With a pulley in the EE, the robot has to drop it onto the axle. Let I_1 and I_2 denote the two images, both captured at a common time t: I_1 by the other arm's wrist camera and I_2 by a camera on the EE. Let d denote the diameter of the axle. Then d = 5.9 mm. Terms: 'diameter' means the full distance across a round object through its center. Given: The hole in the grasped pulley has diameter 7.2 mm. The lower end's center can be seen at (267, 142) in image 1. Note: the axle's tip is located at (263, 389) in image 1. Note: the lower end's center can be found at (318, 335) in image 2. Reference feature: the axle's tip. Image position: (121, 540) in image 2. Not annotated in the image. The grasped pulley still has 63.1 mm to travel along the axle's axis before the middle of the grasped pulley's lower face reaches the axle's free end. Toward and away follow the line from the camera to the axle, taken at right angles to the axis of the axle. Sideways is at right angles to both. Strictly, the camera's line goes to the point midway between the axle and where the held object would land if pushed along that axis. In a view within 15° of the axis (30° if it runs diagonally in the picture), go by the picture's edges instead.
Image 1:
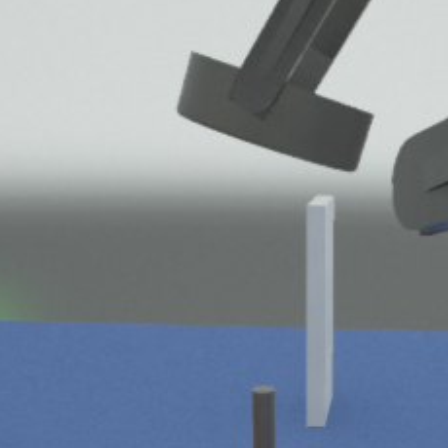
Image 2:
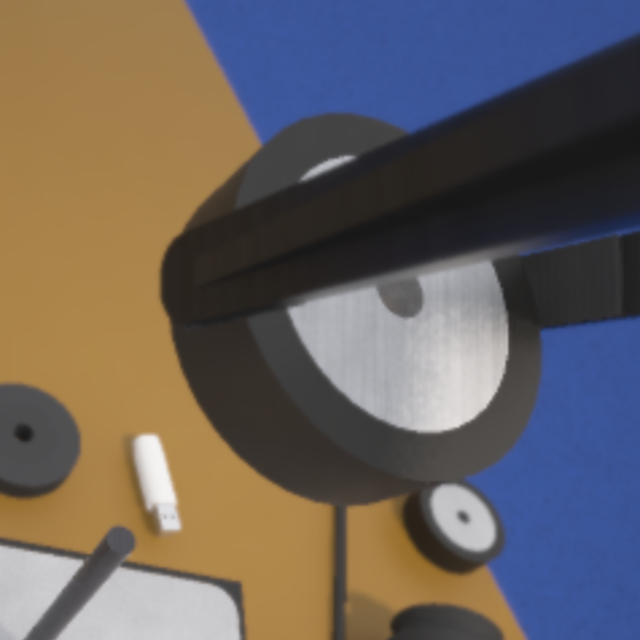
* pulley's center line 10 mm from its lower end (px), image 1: (279, 103)
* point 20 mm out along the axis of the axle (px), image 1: (262, 315)
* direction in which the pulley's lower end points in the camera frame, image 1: [-0.32, 0.92, 0.24]
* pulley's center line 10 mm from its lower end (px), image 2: (370, 305)
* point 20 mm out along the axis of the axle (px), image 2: (164, 487)
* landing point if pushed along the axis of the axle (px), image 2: (136, 545)
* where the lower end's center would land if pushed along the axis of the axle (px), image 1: (270, 386)
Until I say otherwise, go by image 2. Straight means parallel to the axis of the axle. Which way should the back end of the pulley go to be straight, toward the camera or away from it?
Away from the camera, by 10°.
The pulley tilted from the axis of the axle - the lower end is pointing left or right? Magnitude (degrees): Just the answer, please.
left, 14°
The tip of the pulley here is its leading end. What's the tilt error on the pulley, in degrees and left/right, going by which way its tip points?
14° left
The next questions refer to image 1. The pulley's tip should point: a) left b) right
b
